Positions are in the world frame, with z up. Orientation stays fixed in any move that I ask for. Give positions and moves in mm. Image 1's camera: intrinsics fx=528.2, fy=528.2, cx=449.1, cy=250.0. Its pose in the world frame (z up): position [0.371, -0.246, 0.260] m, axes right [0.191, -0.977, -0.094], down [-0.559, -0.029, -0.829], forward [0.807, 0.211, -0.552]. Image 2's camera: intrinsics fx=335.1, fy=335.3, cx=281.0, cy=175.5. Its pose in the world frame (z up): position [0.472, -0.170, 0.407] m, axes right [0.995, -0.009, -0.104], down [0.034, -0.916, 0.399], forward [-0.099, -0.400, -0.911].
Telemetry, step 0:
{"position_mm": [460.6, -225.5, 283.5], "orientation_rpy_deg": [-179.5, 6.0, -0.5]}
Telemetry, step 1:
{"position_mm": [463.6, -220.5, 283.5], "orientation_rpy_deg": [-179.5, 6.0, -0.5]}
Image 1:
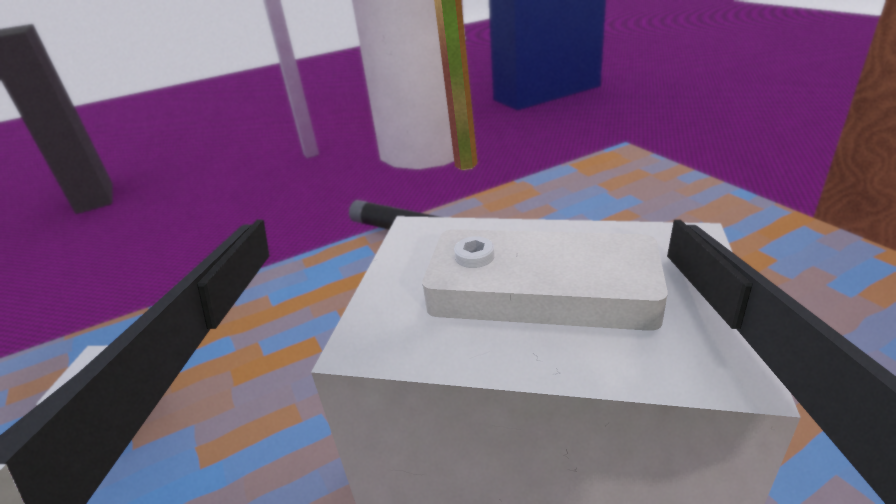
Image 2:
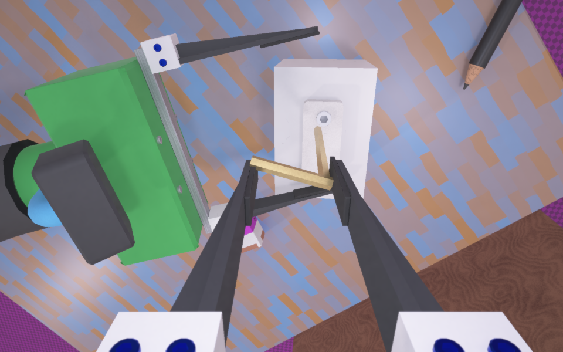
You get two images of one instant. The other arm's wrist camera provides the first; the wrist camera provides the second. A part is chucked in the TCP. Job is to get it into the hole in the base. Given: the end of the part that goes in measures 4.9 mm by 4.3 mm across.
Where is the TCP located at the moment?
[463.6, -220.5, 283.5]
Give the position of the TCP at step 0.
[460.6, -225.5, 283.5]
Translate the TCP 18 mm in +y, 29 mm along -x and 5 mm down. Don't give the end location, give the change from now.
[-29.0, 18.0, -5.0]
